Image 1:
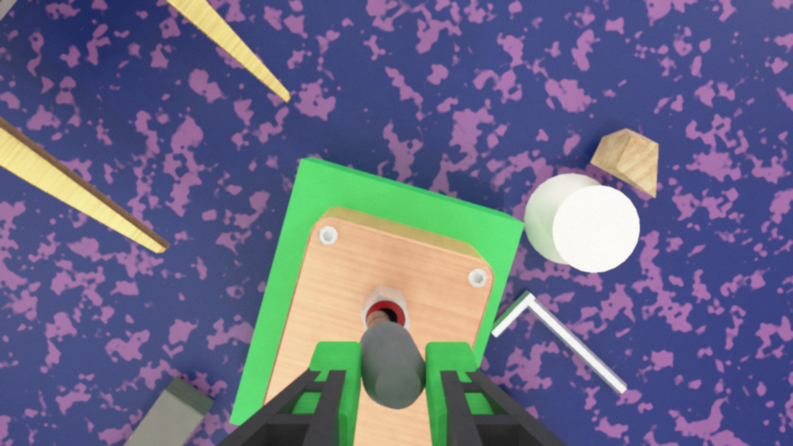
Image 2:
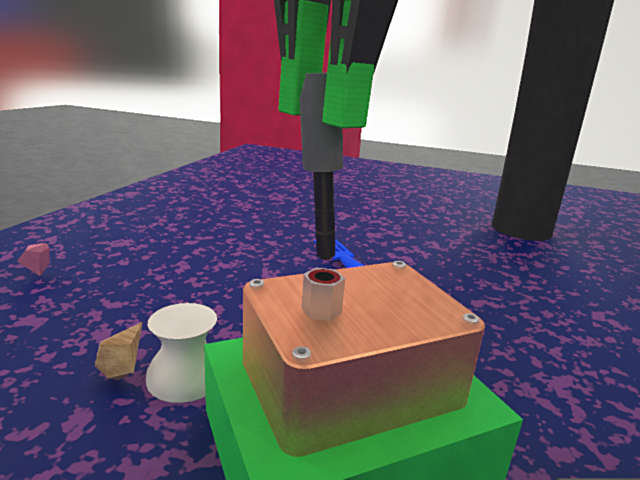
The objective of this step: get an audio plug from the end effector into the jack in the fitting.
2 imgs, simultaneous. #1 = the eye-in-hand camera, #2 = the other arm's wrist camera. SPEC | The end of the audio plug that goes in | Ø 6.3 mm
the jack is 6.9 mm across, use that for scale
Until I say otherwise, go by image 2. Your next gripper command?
Tilt the audio plug's back end 6 degrees to the right, pivoting on its tip. Move the audio plug 3 mm away from the viewer. Then slide it straight in.
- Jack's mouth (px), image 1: (385, 319)
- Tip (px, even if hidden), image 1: (378, 321)
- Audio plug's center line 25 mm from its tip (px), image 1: (384, 344)
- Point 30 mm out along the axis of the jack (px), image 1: (386, 355)
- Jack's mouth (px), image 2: (324, 276)
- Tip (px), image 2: (326, 257)
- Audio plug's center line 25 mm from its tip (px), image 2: (323, 183)
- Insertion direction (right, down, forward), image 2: [-0.07, 0.93, 0.37]
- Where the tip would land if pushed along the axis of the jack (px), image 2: (324, 279)
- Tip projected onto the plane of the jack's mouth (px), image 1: (378, 313)
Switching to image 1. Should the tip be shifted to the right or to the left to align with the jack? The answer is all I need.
Right
